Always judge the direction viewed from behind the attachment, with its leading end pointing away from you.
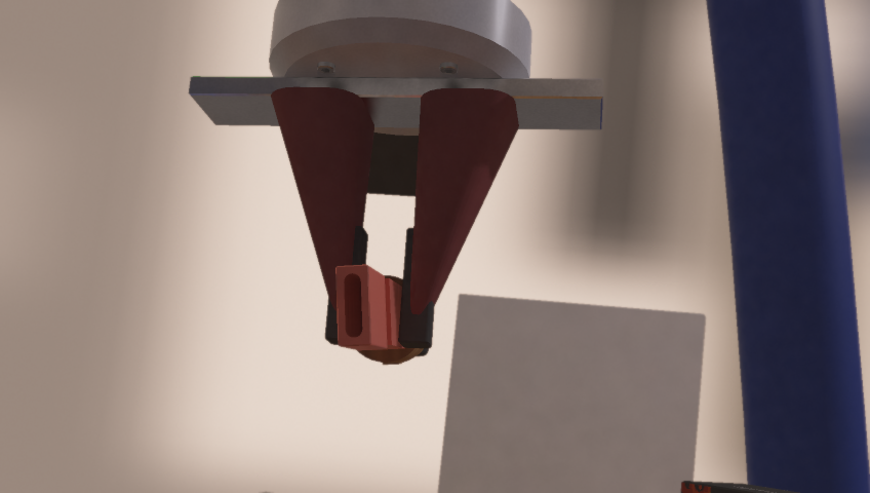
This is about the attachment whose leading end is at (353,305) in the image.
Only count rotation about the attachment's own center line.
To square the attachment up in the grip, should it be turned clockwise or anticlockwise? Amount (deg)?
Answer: Anticlockwise, 5 deg
